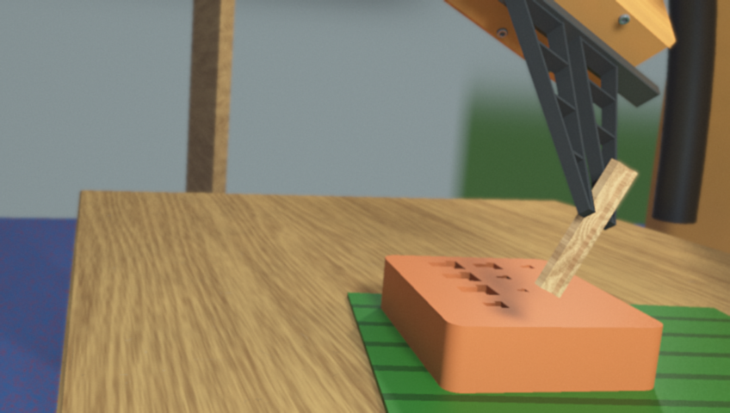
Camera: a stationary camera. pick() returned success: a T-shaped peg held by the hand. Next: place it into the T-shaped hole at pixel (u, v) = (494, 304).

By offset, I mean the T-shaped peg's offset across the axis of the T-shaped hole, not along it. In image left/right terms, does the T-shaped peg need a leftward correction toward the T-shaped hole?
Yes
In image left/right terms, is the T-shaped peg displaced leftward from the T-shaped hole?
No
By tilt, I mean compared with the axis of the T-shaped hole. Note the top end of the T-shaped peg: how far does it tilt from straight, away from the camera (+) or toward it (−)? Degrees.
8°
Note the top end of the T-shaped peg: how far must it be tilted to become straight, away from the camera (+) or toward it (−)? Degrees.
-8°
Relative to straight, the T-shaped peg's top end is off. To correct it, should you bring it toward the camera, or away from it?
toward
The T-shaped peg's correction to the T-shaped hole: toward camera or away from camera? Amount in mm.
Away from camera, 39.6 mm.
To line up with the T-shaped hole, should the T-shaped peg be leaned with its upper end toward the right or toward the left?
Its upper end should be leaned toward the left.
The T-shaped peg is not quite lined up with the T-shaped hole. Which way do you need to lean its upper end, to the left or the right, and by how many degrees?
To the left, 24°
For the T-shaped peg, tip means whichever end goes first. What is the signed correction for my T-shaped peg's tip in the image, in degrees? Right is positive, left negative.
24°
